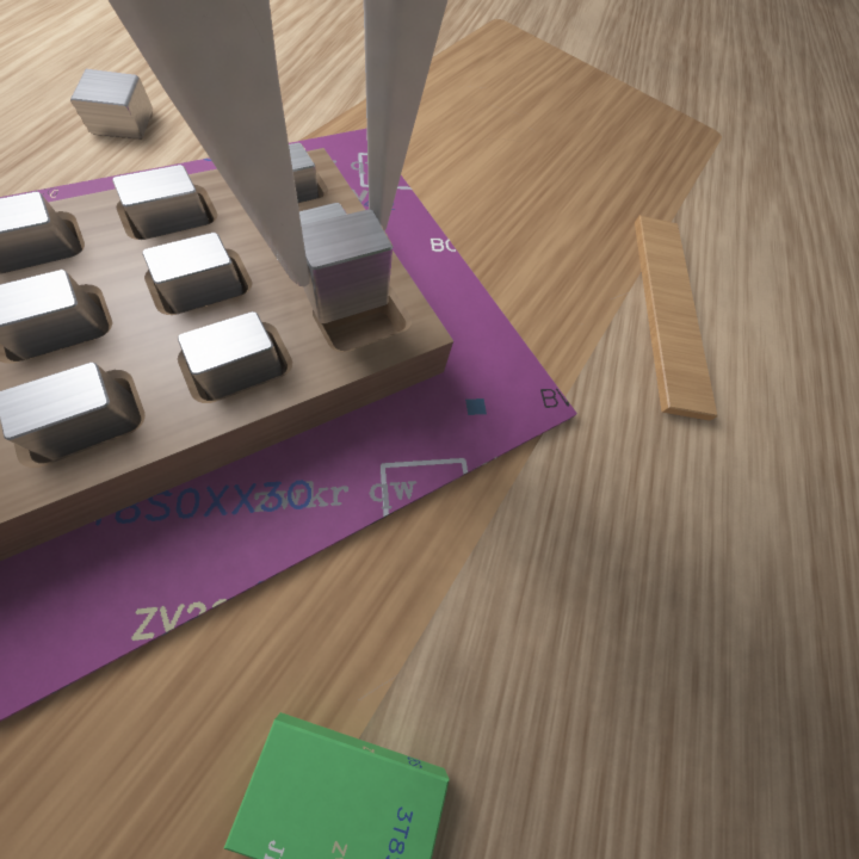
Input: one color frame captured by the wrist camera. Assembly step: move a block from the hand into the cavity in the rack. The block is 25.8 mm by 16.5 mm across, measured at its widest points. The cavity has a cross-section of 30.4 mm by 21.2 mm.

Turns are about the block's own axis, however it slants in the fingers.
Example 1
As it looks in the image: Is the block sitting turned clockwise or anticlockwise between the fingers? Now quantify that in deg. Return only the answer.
clockwise, 23 deg

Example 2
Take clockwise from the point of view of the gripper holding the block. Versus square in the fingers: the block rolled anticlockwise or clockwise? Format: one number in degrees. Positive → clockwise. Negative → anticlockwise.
23

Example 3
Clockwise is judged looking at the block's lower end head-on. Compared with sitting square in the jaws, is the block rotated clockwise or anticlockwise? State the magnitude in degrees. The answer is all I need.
anticlockwise, 23 deg
